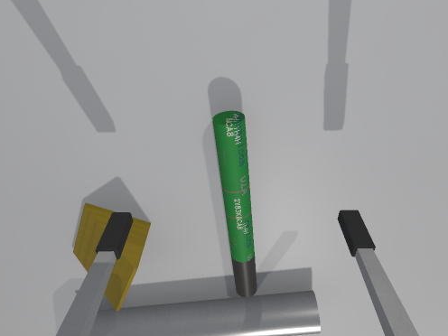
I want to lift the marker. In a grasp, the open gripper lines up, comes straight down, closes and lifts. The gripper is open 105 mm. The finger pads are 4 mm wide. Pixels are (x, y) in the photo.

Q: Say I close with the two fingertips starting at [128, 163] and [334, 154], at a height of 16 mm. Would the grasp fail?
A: Yes.
